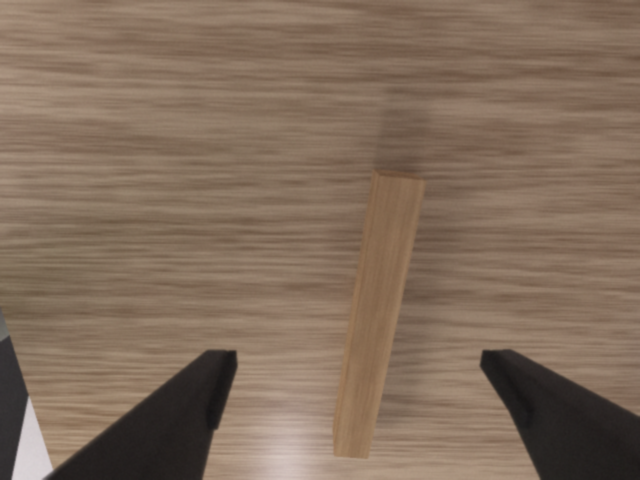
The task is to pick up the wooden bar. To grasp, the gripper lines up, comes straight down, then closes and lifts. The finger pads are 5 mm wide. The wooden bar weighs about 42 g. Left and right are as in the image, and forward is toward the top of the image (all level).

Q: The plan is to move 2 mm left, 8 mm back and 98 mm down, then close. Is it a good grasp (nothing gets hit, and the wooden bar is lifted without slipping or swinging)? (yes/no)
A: no

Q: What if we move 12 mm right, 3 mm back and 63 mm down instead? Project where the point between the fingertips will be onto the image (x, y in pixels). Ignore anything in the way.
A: [371, 264]

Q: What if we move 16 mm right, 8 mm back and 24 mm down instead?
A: [402, 329]
